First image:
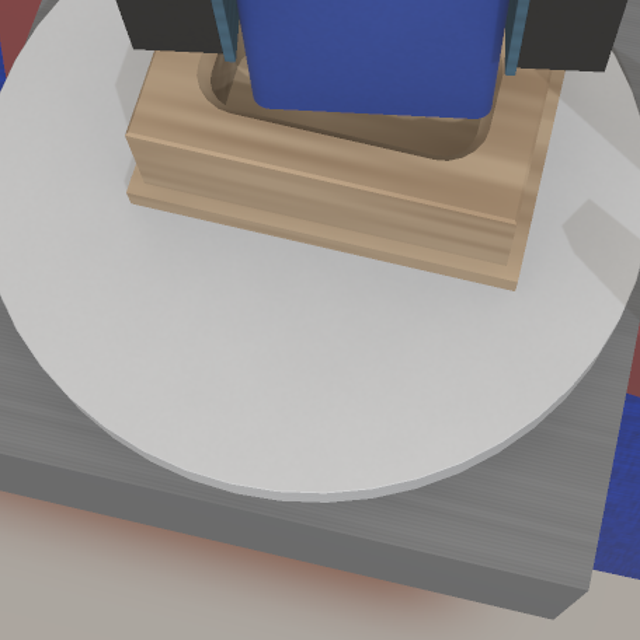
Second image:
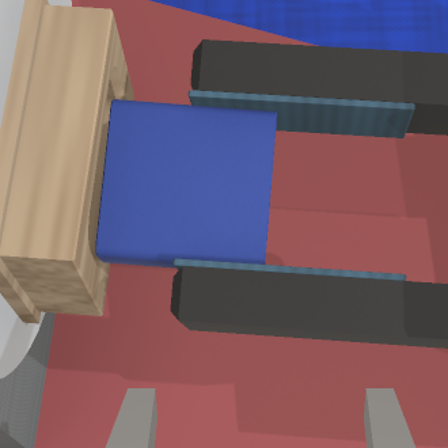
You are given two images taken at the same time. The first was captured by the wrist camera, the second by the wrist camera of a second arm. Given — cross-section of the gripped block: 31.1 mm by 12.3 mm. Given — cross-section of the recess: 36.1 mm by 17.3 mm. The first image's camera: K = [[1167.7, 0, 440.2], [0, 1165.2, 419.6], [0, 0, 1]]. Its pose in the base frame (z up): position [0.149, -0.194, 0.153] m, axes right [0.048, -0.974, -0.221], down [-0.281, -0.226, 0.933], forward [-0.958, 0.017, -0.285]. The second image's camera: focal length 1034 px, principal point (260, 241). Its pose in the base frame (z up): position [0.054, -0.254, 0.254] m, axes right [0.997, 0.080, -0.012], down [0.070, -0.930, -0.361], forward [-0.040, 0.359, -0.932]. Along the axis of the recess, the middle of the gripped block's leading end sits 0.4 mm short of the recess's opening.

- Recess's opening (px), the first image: (351, 70)
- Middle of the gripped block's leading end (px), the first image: (374, 74)
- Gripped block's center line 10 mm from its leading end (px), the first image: (374, 26)
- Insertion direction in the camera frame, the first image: [-0.05, 0.28, 0.96]
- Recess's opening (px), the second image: (107, 167)
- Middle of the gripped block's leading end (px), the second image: (107, 181)
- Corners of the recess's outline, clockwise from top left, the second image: (113, 65), (125, 107), (102, 267), (87, 235)
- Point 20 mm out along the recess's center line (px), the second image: (208, 174)
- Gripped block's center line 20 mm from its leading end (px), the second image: (208, 189)
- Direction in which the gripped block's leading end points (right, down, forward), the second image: [-1.00, -0.08, 0.01]
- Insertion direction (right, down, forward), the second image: [-1.00, -0.07, 0.04]
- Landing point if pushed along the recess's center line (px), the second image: (105, 181)
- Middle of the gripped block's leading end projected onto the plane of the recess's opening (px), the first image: (374, 76)
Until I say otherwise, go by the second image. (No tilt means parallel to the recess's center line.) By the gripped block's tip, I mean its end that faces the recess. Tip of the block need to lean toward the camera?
No
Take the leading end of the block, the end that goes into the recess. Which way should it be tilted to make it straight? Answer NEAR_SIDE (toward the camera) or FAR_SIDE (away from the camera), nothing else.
FAR_SIDE
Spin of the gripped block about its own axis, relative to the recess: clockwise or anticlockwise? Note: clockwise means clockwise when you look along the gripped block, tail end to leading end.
Anticlockwise
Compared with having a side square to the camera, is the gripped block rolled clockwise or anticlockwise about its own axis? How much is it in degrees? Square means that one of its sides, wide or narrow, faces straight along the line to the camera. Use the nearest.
12 deg clockwise
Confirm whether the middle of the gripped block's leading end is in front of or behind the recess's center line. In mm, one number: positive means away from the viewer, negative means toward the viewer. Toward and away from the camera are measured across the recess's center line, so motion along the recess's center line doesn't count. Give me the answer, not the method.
-1.4
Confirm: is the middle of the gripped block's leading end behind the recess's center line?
No
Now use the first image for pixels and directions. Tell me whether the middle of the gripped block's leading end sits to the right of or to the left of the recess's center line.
Right
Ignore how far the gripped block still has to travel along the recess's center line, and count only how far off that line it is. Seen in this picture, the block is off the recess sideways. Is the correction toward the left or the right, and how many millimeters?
Toward the left, 3.0 mm
